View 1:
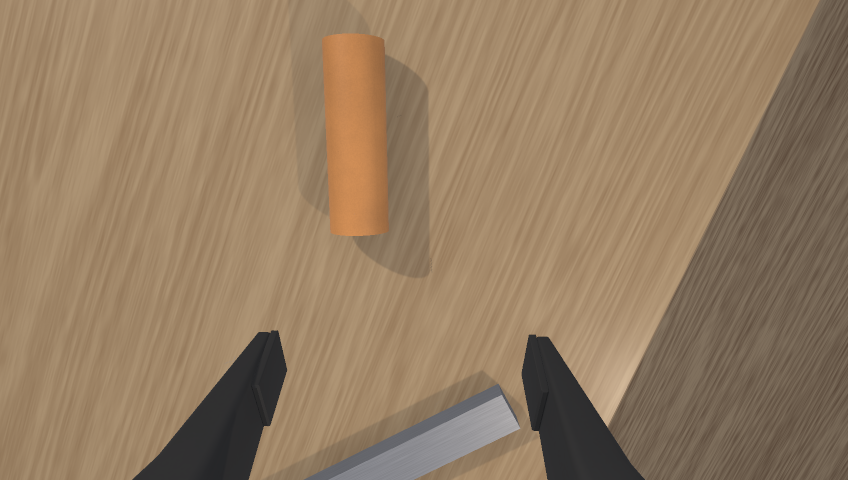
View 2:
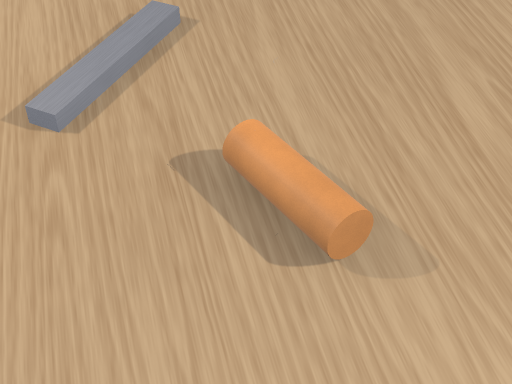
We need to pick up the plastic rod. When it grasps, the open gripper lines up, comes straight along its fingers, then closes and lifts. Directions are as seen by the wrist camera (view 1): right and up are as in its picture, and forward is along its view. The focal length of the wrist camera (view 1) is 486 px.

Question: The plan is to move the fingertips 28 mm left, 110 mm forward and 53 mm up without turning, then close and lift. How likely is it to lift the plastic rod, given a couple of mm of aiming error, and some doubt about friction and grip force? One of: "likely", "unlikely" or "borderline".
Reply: unlikely

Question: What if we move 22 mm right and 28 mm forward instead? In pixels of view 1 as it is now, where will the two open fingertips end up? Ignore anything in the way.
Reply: (372, 331) and (572, 334)
